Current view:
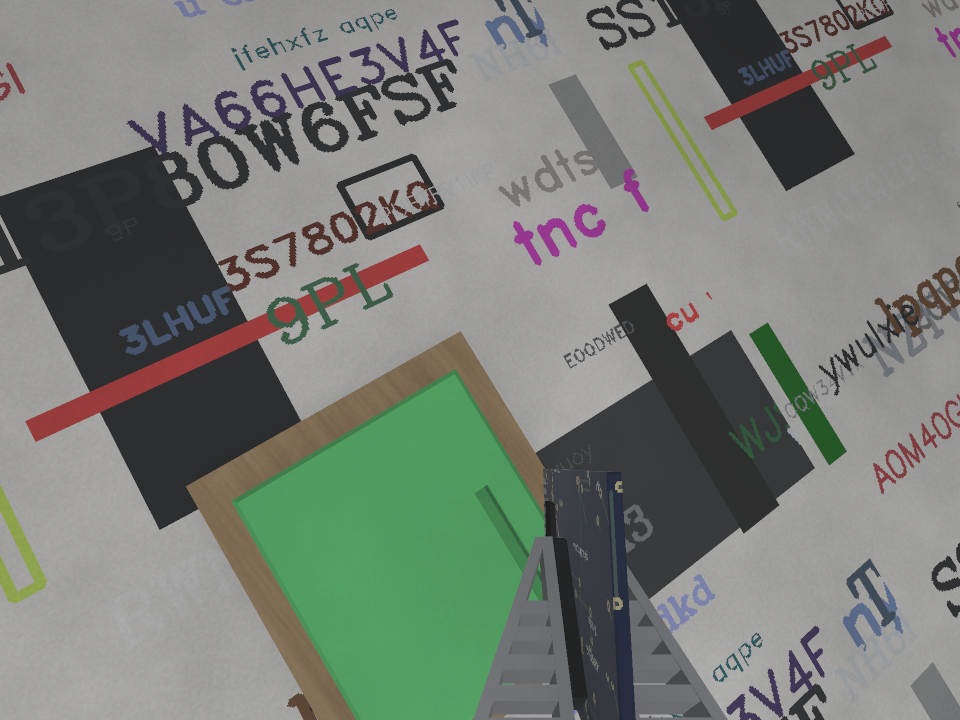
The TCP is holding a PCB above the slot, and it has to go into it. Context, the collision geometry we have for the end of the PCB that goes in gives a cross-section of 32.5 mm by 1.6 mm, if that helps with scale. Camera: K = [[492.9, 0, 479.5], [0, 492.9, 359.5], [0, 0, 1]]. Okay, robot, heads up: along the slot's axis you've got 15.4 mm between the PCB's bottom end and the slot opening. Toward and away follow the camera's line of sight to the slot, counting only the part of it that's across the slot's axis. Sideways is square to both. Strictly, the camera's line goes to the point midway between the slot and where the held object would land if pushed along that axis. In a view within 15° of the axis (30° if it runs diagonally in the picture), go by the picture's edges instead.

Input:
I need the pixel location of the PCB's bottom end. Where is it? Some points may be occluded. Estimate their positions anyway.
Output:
(548, 549)
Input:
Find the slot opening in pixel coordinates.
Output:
(519, 551)
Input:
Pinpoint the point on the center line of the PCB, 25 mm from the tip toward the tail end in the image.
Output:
(570, 575)
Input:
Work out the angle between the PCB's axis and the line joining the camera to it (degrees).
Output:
12
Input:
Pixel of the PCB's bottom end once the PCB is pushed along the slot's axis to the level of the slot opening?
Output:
(526, 537)
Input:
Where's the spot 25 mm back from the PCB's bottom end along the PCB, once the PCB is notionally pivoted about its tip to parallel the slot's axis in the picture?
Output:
(603, 577)
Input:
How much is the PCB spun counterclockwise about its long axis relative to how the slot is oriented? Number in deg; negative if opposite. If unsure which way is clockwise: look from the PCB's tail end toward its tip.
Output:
-32
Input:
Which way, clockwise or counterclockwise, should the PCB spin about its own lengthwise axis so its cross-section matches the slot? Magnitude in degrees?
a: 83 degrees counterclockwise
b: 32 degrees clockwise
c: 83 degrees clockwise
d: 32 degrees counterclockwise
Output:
d
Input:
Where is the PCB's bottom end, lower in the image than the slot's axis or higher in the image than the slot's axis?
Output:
Higher
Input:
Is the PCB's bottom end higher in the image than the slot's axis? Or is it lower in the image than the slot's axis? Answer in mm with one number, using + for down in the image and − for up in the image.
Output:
-4
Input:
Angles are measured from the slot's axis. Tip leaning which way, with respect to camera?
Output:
Away from the camera.
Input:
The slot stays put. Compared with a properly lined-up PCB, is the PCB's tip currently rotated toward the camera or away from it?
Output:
The tip is rotated 11° away from the camera.
